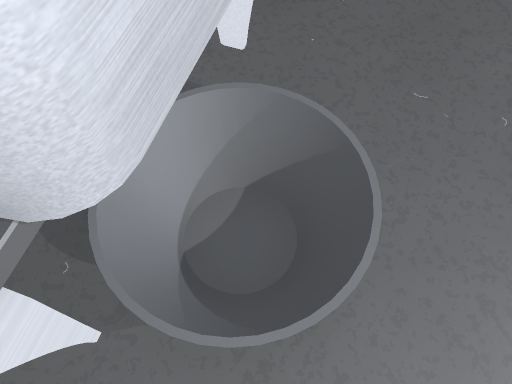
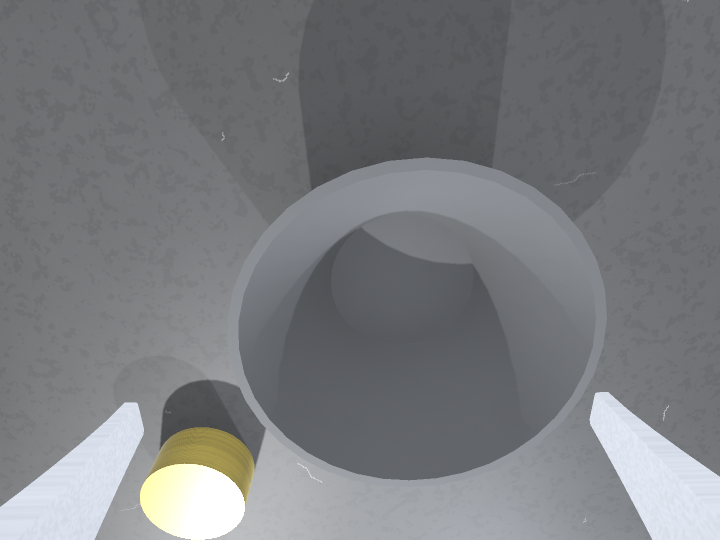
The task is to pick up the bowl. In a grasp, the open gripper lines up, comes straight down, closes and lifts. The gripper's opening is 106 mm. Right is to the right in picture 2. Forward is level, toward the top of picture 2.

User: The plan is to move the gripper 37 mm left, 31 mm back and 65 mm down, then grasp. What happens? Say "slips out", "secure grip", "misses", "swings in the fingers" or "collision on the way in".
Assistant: swings in the fingers

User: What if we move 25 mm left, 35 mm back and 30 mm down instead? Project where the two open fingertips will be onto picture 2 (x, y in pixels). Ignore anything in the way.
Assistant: (119, 441) and (449, 434)

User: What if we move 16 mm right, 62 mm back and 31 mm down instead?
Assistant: (256, 499) and (564, 492)
